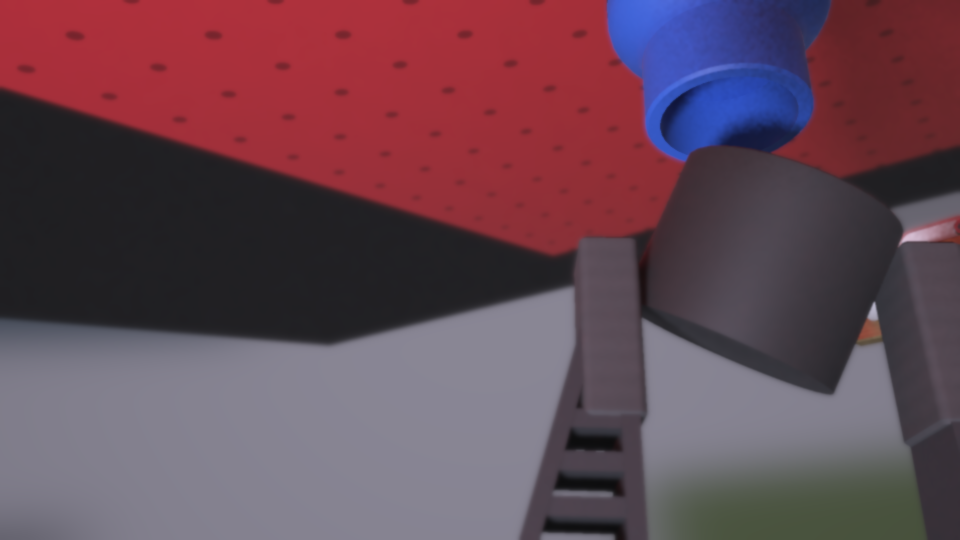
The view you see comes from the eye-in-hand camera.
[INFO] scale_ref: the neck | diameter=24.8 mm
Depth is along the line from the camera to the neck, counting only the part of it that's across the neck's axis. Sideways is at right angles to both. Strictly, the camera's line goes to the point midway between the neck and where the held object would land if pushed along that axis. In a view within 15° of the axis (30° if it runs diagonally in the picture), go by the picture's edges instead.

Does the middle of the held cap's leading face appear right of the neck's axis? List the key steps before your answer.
Leading end at [790, 195], neck at [727, 120]
Gap along the axis ≈ 16.0 mm
Pushed straight on, it lands at [777, 103]
Its miss has a component of 51.1 px right
Scale that way ≈ 7.08 px/mm
Offset = 51.1 / 7.08 = 7.2 mm
Answer: yes
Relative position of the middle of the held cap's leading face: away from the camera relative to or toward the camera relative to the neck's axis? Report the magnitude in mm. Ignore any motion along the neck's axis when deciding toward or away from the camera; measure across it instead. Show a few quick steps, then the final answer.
Leading end at [790, 195], neck at [727, 120]
Gap along the axis ≈ 16.0 mm
Pushed straight on, it lands at [777, 103]
Its miss has a component of 8.8 px toward the camera
Scale that way ≈ 4.05 px/mm
Offset = 8.8 / 4.05 = 2.2 mm
Answer: toward, 2.2 mm
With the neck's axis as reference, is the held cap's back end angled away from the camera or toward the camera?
away
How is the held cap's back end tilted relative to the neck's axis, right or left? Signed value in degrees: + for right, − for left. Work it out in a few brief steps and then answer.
Leading end at [790, 195]
20 mm back along its center line: [732, 326]
If it were straight, that would be at [810, 328]
The difference has a component of 77.6 px left
At about 8.01 px/mm, that's 77.6 / 8.01 = 9.7 mm
Its back end leans asin(9.7 / 20) = 29° that way, so its leading end points right
Answer: -29
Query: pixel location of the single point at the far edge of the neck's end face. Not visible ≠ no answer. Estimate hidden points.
[735, 163]
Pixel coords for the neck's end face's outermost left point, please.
[649, 134]
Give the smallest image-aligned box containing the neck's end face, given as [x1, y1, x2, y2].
[648, 68, 810, 164]
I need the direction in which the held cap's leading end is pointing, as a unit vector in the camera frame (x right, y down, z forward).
[0.42, -0.90, 0.06]
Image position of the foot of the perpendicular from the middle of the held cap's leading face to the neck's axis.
[737, 210]
